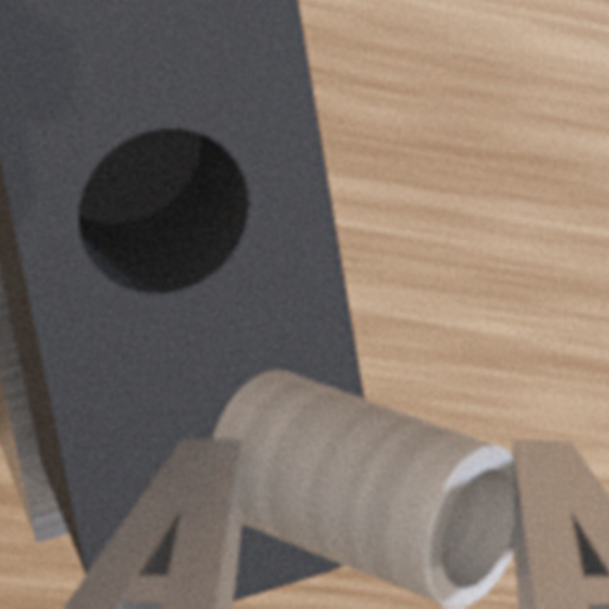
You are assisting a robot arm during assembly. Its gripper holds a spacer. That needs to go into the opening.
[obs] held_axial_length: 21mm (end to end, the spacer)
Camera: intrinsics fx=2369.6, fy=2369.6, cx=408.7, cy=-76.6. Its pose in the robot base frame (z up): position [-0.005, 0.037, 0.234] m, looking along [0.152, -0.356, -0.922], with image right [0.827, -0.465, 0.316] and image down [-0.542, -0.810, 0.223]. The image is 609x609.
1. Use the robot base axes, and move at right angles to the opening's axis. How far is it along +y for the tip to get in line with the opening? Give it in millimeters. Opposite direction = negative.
8.8
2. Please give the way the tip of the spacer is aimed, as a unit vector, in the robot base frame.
[-0.47, 0.26, -0.84]
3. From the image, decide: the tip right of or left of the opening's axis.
right
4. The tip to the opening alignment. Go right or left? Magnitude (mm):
1.2 mm left
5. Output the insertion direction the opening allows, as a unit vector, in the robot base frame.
[0.00, 0.00, -1.00]
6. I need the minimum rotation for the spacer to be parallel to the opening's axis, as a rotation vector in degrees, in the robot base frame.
[-16, -28, 0]
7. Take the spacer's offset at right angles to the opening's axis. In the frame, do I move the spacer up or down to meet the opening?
up
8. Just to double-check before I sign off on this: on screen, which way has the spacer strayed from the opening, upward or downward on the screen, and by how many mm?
Downward, 9.4 mm
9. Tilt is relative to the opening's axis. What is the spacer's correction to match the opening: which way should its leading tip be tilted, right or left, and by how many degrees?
Right, 33 degrees
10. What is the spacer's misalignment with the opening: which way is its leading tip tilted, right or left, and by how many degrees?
Left, 33 degrees
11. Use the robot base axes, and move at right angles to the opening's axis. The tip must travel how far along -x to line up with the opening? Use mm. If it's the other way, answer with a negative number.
-3.5
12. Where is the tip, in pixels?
[261, 445]
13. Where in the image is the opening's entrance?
[164, 211]
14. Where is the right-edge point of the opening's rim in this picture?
[249, 202]
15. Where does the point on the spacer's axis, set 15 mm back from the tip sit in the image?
[416, 504]
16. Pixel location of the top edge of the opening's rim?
[162, 128]
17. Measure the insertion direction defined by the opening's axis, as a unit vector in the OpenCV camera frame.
[-0.32, -0.22, 0.92]
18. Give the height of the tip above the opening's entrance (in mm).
26.5
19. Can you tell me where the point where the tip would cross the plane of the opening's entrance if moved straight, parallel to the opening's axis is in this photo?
[181, 313]
